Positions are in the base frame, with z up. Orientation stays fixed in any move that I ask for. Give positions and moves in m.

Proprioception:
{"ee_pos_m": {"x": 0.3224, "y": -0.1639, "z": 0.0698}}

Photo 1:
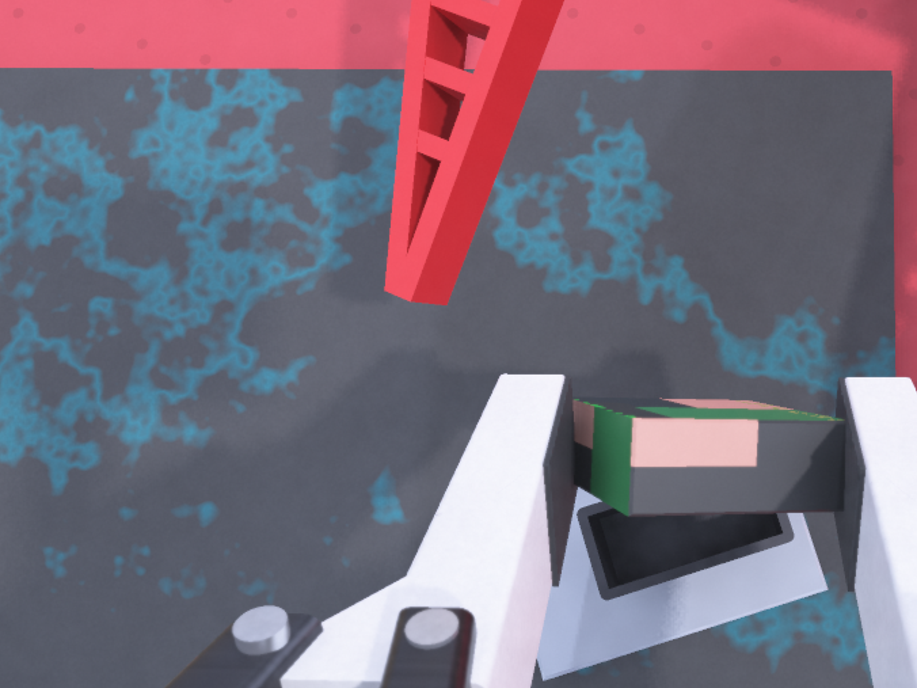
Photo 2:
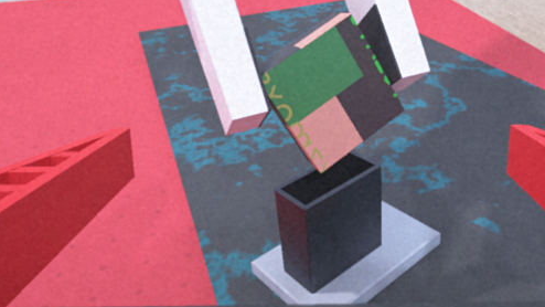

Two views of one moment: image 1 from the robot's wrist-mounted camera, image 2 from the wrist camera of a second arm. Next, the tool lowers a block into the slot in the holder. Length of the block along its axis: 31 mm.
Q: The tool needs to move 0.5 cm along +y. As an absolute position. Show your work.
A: Now at {"x": 0.3224, "y": -0.1639, "z": 0.0698}
Move by {"x": 0.0000, "y": 0.0050, "z": 0.0000}
x: 0.3224 + 0.0000 = 0.3224
y: -0.1639 + 0.0050 = -0.1589
z: 0.0698 + 0.0000 = 0.0698
=> {"x": 0.3224, "y": -0.1589, "z": 0.0698}
